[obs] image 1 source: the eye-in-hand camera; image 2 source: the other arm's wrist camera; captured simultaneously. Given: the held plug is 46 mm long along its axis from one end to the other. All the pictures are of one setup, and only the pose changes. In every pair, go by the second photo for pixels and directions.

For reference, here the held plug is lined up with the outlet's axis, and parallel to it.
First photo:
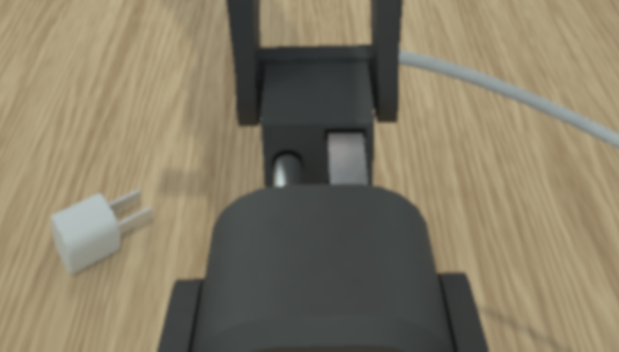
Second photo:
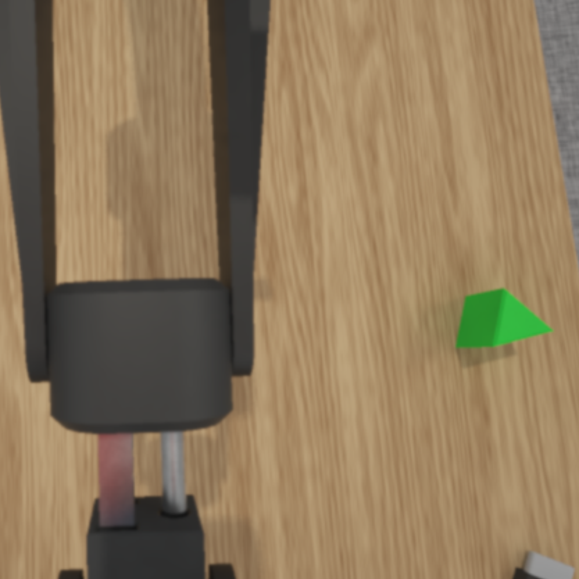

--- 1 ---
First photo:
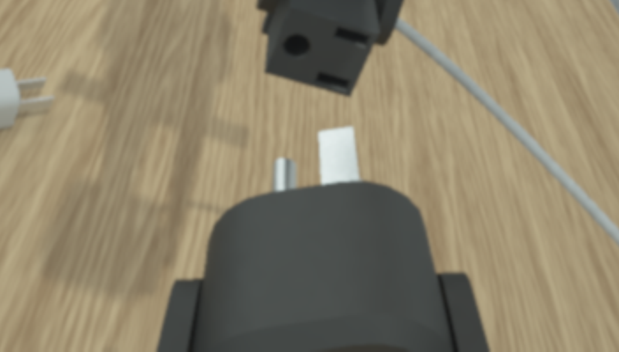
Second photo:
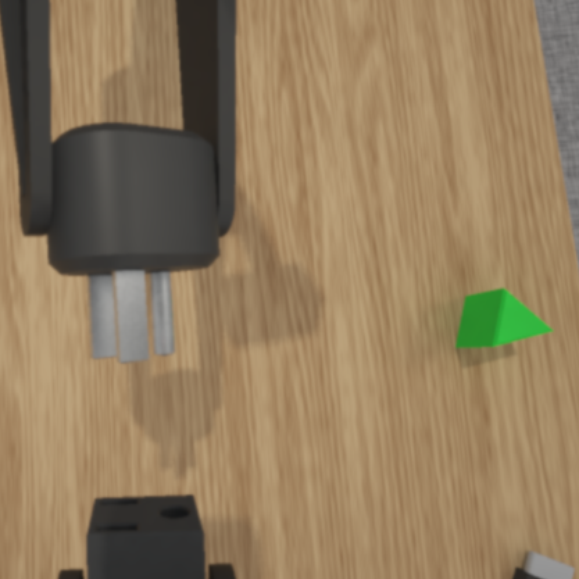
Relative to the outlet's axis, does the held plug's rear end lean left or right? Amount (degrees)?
2 deg left

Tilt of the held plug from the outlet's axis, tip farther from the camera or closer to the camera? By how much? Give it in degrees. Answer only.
1 deg closer

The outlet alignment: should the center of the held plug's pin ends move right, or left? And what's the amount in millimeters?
0.1 mm left

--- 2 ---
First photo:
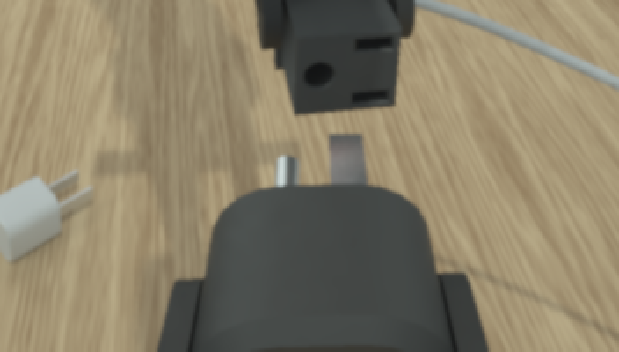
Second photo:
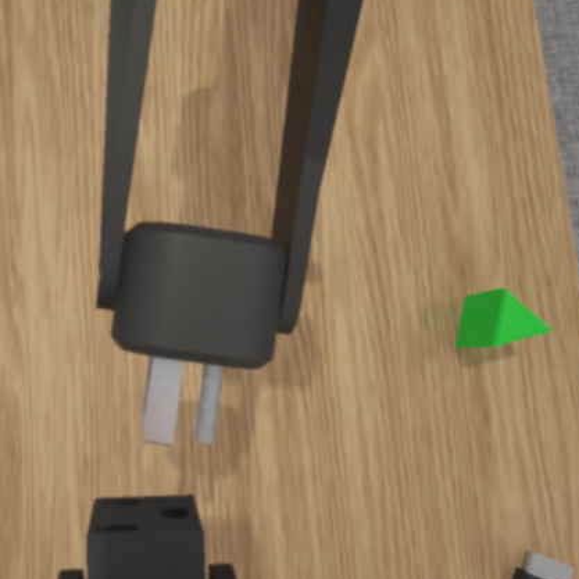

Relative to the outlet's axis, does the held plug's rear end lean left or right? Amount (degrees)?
10 deg right

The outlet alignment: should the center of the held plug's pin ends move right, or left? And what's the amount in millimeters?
7.3 mm left

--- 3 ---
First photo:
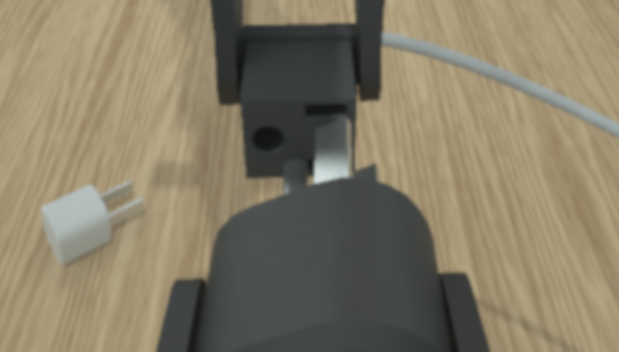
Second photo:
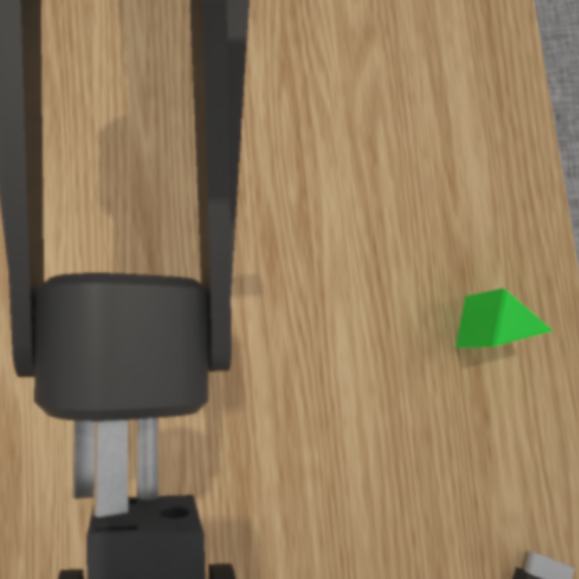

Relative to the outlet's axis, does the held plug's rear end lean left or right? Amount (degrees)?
2 deg right

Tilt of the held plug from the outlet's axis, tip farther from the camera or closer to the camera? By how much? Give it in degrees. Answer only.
4 deg closer

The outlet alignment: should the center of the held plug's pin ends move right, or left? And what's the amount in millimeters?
4.5 mm right

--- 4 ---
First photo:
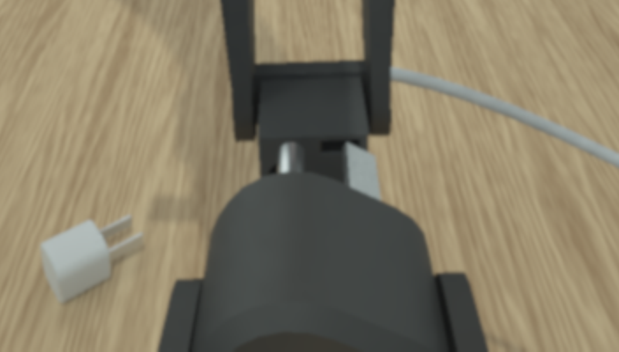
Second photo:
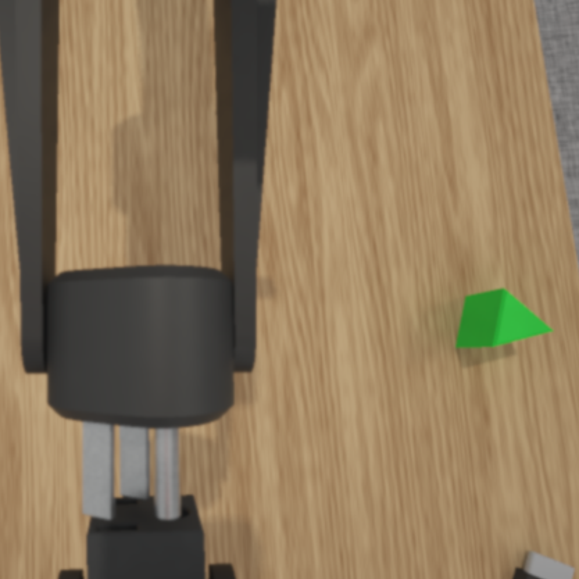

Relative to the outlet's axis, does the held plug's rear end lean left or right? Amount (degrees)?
1 deg right

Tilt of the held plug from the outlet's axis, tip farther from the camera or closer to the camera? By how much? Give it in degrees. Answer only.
2 deg closer

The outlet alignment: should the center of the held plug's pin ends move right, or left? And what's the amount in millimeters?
0.9 mm right

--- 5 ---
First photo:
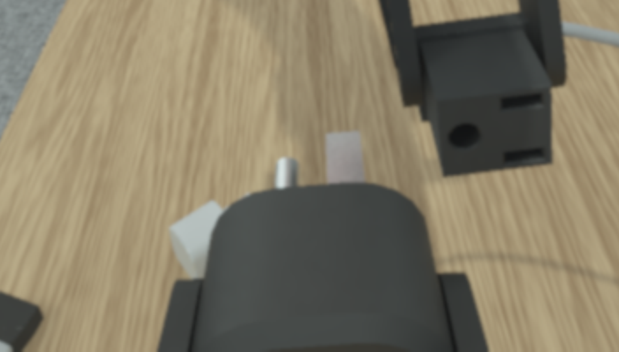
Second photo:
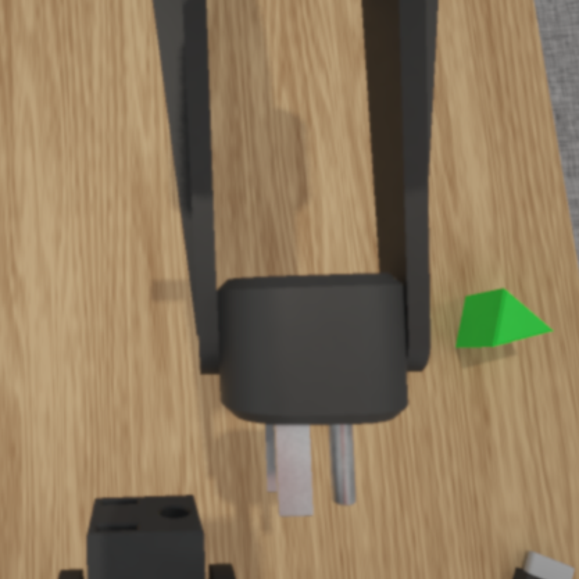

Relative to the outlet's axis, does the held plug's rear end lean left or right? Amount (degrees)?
0 deg

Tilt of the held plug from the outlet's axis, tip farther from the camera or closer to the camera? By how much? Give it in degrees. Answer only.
0 deg

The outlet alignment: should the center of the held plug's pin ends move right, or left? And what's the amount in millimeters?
33.4 mm left
